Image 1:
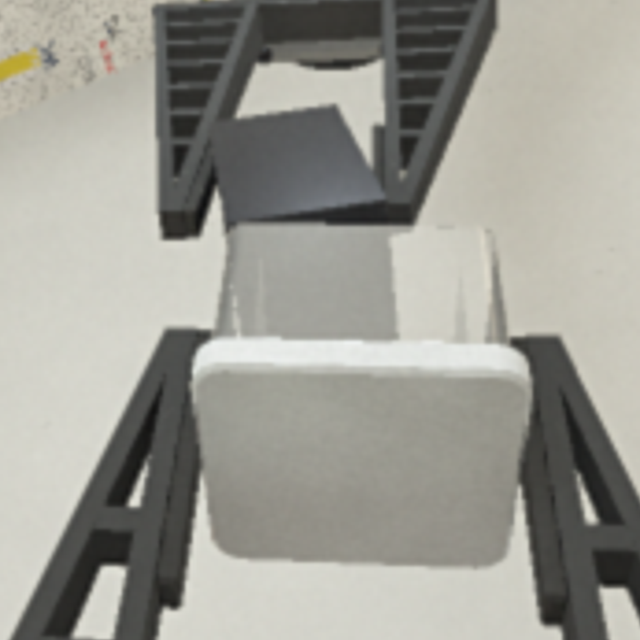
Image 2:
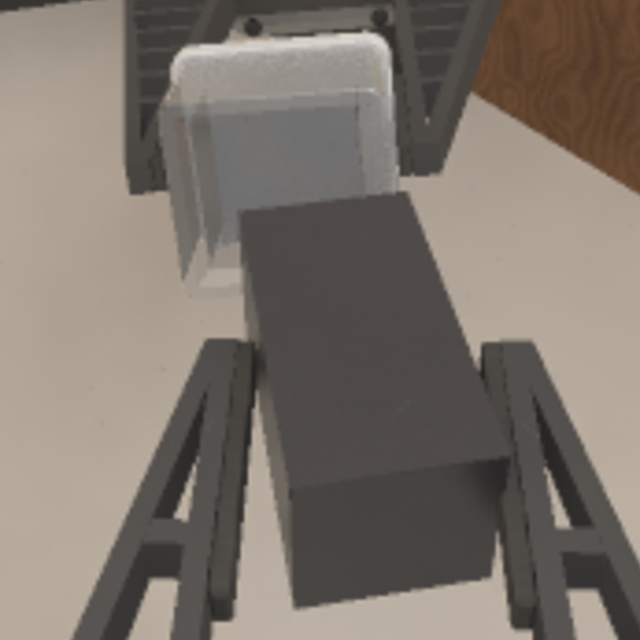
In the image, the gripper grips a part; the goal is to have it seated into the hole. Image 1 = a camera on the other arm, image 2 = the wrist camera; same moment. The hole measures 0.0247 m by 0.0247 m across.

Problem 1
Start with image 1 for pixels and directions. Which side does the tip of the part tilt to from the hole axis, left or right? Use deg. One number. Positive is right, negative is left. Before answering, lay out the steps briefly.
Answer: Tip at [314, 283]
30 mm back along its center line: [288, 201]
If it were straight, that would be at [321, 156]
The difference has a component of 32.0 px left
At about 5.88 px/mm, that's 32.0 / 5.88 = 5.4 mm
Its rear end leans asin(5.4 / 30) = 10° that way, so its tip points right
So: 10

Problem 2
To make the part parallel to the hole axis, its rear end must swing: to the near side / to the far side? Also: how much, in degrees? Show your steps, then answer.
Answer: Tip at [314, 283]
30 mm back along its center line: [288, 201]
If it were straight, that would be at [321, 156]
The difference has a component of 39.3 px to the far side
At about 4.56 px/mm, that's 39.3 / 4.56 = 8.6 mm
Its rear end leans asin(8.6 / 30) = 17° that way, so its tip points to the near side
So: 17 deg to the near side

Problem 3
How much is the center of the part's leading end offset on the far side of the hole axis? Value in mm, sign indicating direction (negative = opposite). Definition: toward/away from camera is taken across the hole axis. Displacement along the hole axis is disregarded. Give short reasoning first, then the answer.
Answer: Image 1: tip at [314, 283], hole at [359, 317]
Image 2: tip at [323, 262], hole at [279, 199]
Let g be the gap along the axis, d the offset away from image 1's camera, and s the offset to the right in image 1
s ≈ -6.4 mm
In image 1 it looks 4.6 mm out along the axis: 0.73 g - 0.69 d - 0.02 s = 4.6
In image 2 it looks 7.8 mm out along the axis: 0.43 g + 0.87 d + 0.25 s = 7.8
Solving: g = 11.1 mm, d = 5.3 mm
So: 5.3

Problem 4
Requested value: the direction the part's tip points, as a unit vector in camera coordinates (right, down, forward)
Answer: [0.11, 0.32, -0.94]

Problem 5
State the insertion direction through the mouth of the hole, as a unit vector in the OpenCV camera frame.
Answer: [-0.07, 0.58, -0.81]

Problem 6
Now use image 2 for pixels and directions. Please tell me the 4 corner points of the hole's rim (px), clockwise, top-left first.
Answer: [187, 129], [355, 117], [367, 266], [208, 275]

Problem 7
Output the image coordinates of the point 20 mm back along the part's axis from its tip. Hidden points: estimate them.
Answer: [352, 371]

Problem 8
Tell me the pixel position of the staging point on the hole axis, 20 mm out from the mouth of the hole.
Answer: [268, 263]

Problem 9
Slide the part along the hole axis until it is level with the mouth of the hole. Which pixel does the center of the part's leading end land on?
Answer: [325, 227]

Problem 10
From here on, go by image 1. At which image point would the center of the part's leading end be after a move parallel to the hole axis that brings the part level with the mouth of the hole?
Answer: [311, 342]

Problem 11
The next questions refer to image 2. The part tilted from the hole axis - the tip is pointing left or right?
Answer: Left

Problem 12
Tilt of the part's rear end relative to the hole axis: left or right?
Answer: Right
